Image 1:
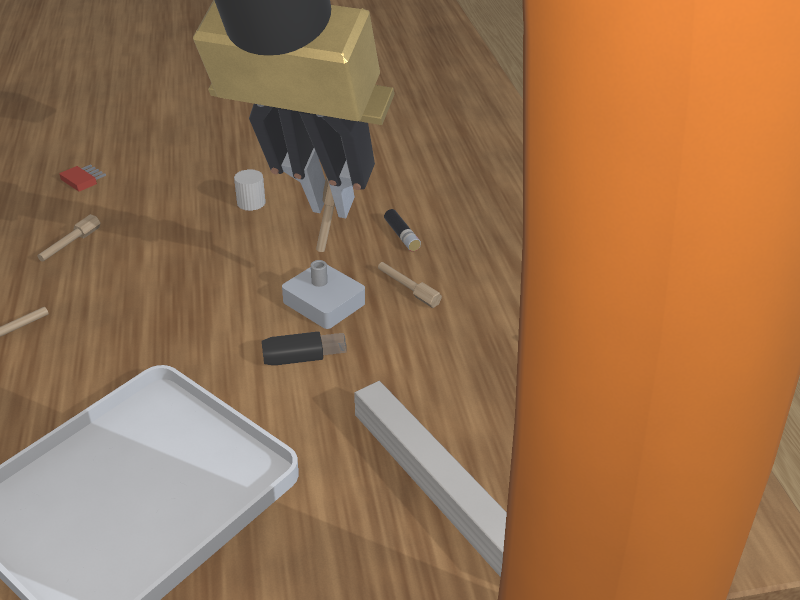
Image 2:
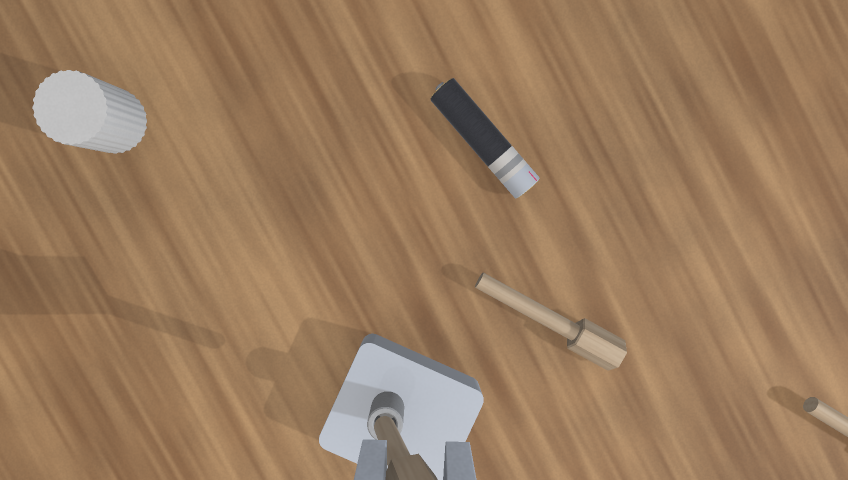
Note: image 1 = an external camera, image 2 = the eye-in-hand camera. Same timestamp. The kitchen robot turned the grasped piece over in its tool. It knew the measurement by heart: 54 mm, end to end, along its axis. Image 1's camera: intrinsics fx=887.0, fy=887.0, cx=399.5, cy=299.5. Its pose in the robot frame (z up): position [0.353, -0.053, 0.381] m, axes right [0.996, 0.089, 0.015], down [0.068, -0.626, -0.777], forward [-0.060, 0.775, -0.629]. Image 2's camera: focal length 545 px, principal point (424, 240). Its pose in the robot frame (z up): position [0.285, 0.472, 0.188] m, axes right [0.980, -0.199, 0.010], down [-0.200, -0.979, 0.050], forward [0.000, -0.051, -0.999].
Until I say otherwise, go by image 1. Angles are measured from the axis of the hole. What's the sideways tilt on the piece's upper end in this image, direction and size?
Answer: Right, 12.1°
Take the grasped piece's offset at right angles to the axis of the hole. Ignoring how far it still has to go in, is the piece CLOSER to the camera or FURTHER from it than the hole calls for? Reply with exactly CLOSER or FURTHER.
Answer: FURTHER
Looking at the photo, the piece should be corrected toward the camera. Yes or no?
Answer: Yes
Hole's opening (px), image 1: (318, 264)
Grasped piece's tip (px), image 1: (320, 249)
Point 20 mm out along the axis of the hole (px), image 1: (317, 239)
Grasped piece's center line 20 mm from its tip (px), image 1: (325, 224)
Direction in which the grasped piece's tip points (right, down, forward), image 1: [-0.22, 0.77, 0.60]
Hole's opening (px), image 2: (384, 425)
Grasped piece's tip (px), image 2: (384, 426)
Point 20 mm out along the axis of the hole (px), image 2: (380, 454)
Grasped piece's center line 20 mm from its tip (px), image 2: (395, 451)
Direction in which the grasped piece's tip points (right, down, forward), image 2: [-0.20, 0.03, 0.98]
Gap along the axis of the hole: 9.9 mm
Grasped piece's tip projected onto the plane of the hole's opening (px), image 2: (386, 413)
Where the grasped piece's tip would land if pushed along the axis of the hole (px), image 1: (321, 261)
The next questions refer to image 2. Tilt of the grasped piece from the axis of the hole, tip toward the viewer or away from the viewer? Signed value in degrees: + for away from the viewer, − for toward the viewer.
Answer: 6.5
